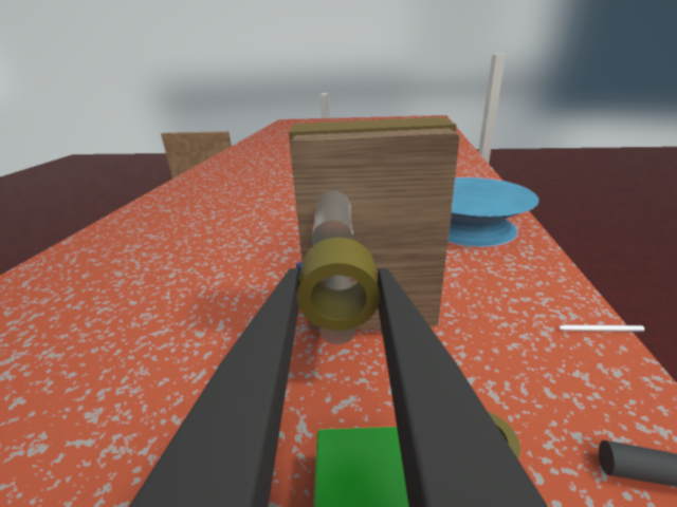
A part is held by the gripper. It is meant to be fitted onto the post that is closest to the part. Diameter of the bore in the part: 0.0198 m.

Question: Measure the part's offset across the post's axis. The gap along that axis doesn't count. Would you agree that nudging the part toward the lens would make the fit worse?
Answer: No
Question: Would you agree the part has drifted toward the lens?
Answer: No
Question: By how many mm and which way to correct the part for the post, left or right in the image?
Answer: 3 mm left
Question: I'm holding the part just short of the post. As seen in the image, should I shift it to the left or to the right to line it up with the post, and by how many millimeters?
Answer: To the left, 3 mm
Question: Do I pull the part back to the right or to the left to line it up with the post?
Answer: left
